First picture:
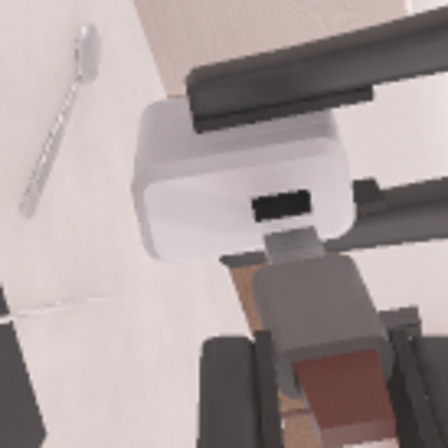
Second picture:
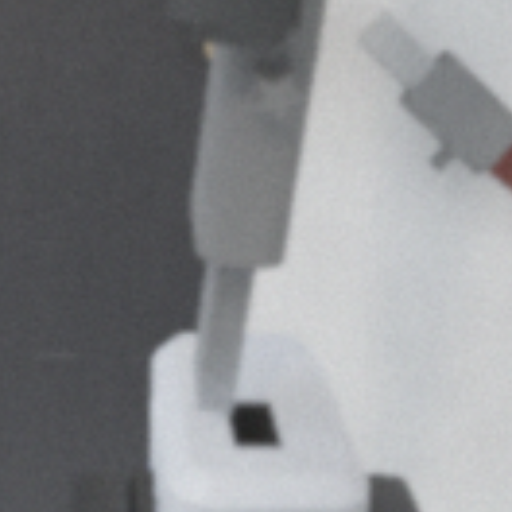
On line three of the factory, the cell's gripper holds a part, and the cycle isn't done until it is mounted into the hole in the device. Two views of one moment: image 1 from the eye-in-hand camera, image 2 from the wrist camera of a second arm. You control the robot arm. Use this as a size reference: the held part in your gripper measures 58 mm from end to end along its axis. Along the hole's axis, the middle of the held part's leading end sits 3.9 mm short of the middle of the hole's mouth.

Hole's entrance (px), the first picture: (281, 205)
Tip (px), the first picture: (289, 239)
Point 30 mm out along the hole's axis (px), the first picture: (296, 300)
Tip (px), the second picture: (211, 389)
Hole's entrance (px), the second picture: (252, 424)
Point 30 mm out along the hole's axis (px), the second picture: (272, 126)
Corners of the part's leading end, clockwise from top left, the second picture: (193, 367), (225, 370), (231, 413), (196, 410)
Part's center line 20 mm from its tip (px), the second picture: (240, 198)
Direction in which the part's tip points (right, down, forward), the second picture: [-0.09, 0.89, 0.45]
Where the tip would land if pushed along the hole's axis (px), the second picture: (209, 426)
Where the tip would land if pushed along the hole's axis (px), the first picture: (287, 227)
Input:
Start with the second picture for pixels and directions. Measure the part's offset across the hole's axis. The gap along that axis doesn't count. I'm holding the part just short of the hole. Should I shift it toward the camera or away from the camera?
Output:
I should shift it away from the camera.
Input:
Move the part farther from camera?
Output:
Yes
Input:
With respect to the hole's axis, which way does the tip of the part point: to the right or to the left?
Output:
Left
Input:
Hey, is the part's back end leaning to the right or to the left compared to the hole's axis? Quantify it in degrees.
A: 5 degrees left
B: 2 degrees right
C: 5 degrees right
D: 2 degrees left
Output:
C
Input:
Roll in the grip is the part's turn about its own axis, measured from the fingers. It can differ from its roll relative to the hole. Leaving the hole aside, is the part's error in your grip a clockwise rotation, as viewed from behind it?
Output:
No
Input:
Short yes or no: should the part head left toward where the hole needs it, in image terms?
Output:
No
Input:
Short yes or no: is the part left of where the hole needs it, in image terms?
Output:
Yes
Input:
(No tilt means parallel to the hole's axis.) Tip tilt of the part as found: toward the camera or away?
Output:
As found, the tip is tilted 4° away from the camera.
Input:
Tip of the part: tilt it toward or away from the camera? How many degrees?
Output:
Toward, 4°
